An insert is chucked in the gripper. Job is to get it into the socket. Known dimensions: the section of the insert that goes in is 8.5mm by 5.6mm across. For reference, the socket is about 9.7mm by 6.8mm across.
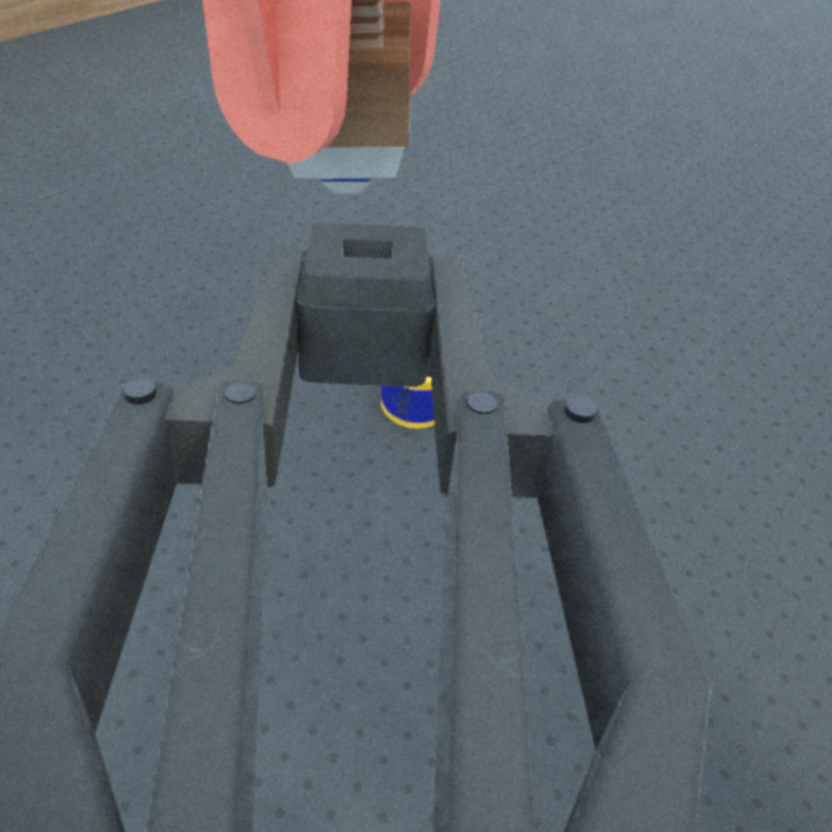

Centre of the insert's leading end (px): (348, 188)
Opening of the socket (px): (368, 248)
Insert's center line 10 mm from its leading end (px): (344, 139)
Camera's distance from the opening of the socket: 14.1 cm
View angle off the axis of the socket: 60 degrees
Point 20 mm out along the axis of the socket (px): (372, 148)
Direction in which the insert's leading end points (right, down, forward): [0.04, 0.66, 0.75]
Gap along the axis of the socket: 12 mm
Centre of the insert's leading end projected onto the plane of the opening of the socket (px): (346, 246)
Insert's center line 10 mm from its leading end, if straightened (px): (349, 134)

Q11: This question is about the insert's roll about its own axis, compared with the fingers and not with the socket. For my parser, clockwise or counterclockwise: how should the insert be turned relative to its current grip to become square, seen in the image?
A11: clockwise

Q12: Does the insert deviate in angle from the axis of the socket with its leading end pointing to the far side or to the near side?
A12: Far side

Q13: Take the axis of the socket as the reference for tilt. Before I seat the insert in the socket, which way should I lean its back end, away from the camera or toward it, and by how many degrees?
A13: Away from the camera, by 10 degrees.

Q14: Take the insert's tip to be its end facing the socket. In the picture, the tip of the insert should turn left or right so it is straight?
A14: left

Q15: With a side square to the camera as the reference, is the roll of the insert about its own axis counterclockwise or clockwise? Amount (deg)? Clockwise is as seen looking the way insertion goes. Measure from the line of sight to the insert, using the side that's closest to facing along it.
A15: 6 degrees clockwise
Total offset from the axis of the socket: 4 mm
